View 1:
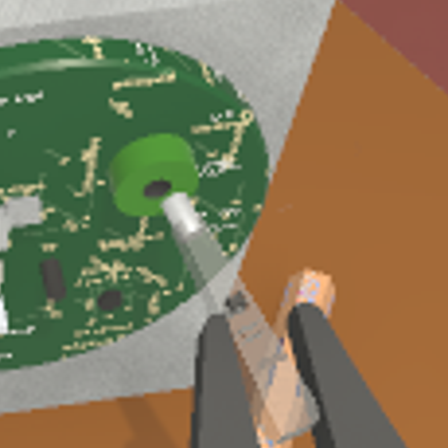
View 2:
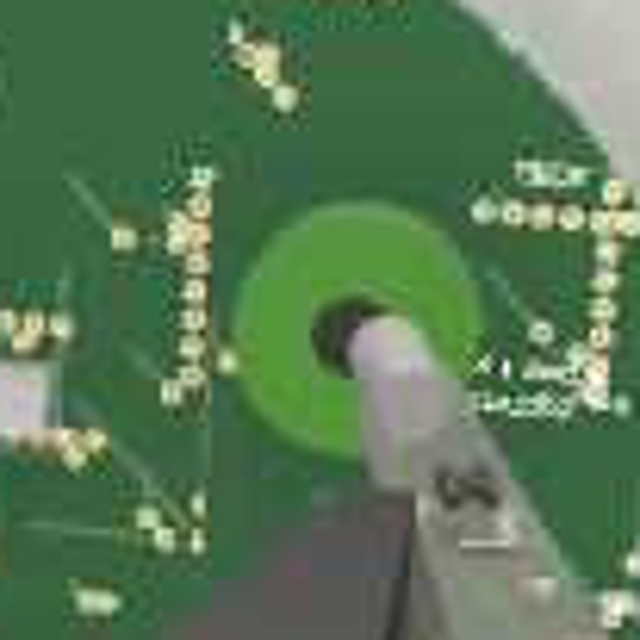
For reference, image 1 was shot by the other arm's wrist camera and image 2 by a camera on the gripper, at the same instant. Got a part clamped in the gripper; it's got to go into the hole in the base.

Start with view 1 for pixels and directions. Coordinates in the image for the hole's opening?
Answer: x=157, y=189
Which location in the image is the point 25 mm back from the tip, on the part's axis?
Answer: x=233, y=312
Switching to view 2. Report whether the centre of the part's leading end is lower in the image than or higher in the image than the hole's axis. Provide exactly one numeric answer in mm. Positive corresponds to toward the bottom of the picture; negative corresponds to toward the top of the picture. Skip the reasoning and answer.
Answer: 0.1
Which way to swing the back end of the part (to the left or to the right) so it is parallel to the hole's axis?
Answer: left
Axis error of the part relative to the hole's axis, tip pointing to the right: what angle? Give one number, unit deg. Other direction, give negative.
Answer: -15
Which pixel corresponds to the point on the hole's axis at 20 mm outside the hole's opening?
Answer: x=318, y=415
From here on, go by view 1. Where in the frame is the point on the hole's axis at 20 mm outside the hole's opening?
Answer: x=181, y=275
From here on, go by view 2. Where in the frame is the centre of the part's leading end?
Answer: x=386, y=349
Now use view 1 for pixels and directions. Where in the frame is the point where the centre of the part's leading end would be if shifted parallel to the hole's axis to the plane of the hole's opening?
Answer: x=170, y=187
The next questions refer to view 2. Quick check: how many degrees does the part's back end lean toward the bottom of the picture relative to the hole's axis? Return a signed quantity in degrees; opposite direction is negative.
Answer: 13
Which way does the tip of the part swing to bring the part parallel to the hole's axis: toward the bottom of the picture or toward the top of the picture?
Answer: down
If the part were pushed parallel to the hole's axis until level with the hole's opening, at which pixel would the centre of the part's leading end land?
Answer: x=390, y=339
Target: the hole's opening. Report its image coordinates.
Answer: x=353, y=338
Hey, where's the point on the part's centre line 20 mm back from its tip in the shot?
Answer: x=447, y=500
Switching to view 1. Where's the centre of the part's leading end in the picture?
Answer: x=173, y=199
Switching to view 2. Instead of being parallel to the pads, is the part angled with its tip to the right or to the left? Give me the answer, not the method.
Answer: left
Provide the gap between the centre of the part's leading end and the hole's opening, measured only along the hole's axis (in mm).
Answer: 2.9 mm
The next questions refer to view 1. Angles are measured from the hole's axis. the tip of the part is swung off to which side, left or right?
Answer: left
